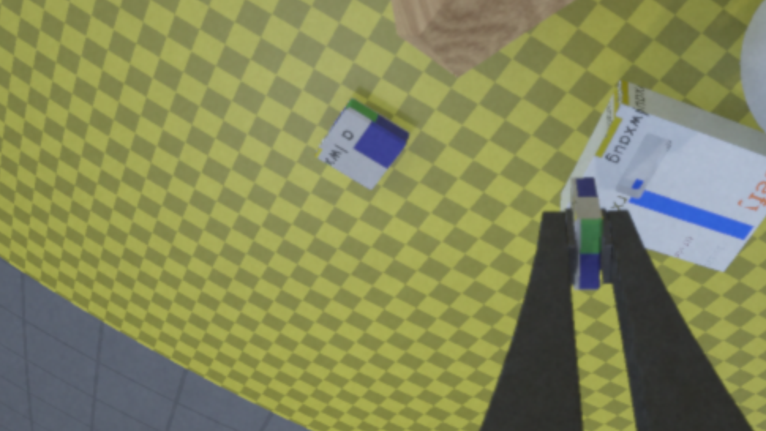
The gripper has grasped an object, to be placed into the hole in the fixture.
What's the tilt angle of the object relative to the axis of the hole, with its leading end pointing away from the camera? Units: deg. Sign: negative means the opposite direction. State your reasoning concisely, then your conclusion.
If it were straight, the object would be seen about 42° from end-on
It's seen about 29° from end-on
Its rear end leans 42 - 29 = 13° closer to the camera, so its leading end points farther from the camera
Answer: +13

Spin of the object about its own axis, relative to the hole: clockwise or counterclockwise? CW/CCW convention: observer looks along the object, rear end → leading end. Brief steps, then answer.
Across its leading end, its midline runs from (572, 210) to (591, 209)
Matched to the hole, that would run from (572, 207) to (591, 213)
So it's rolled about 21° counterclockwise
Answer: counterclockwise

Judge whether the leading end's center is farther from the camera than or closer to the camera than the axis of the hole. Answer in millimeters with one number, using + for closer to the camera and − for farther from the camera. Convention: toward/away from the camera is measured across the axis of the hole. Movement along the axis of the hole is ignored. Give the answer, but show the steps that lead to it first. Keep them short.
Leading end at (581, 210), hole at (642, 166)
Gap along the axis ≈ 9.9 mm
Pushed straight in, it lands at (583, 184)
Its miss has a component of 17.3 px farther from the camera
Scale that way ≈ 3.04 px/mm
Offset = 17.3 / 3.04 = 5.7 mm
Answer: -5.7

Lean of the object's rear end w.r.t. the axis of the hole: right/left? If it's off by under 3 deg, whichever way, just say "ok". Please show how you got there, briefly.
Leading end at (581, 210)
20 mm back along its center line: (587, 253)
If it were straight, that would be at (578, 267)
The difference has a component of 9.1 px right
At about 4.41 px/mm, that's 9.1 / 4.41 = 2.1 mm
Its rear end leans asin(2.1 / 20) = 6° that way, so its leading end points left
Answer: right

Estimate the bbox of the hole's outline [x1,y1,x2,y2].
[613, 132, 673, 199]

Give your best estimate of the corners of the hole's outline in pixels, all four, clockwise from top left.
(647, 132), (673, 141), (638, 199), (613, 190)

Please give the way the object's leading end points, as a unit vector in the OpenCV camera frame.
[0.02, -0.36, 0.93]
